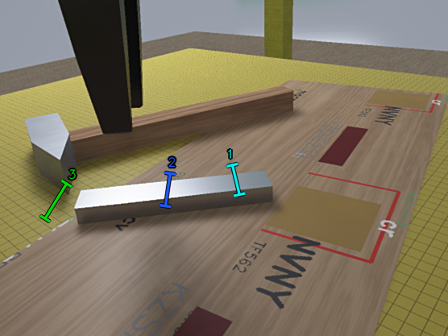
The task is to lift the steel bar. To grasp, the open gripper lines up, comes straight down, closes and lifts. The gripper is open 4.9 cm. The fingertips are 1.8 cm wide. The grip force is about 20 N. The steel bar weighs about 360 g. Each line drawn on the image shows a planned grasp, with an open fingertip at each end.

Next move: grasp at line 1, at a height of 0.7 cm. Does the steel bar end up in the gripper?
No
